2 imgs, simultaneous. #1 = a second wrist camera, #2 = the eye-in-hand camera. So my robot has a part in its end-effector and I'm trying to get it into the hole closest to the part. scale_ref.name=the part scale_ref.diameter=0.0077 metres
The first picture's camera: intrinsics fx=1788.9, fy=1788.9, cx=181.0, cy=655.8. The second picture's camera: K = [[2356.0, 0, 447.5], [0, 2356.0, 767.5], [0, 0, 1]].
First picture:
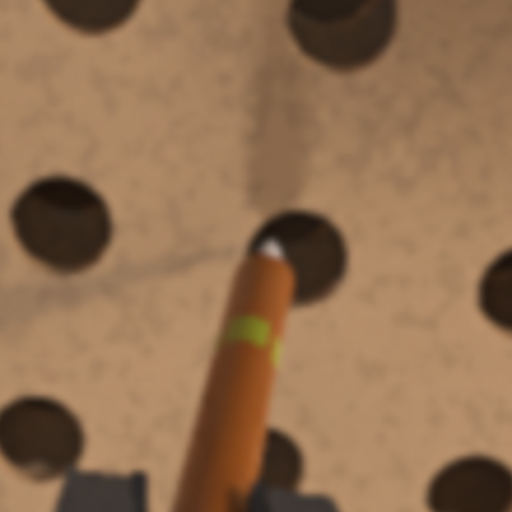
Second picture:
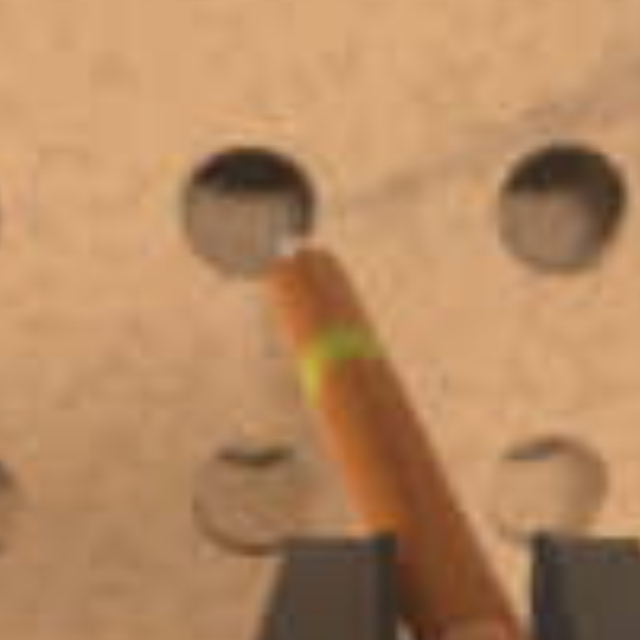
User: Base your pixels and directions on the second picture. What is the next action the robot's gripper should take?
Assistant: Swing the part's tail end 7° left, pivoting on its leading end. Move the part 3.8 mm left and 2.4 mm toward the camera. Then guide it straight in.
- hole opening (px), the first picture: (296, 259)
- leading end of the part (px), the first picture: (271, 243)
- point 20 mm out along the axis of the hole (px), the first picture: (304, 318)
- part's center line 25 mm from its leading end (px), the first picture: (254, 317)
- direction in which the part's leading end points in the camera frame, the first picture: [0.12, -0.55, 0.83]
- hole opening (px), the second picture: (249, 213)
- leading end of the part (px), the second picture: (288, 239)
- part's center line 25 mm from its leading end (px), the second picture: (329, 330)
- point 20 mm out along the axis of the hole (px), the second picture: (252, 288)
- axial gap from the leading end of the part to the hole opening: 1.3 mm
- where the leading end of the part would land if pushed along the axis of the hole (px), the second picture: (288, 234)
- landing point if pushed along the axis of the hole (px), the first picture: (271, 239)
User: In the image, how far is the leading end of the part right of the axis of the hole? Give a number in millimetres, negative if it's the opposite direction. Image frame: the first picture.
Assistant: -3.0
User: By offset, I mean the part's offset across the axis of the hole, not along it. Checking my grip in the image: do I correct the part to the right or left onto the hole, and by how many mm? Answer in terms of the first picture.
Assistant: Right, 3.0 mm
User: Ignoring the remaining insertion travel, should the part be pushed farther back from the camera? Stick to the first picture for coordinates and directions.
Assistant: Yes.
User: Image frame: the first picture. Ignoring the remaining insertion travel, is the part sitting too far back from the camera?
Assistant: No.
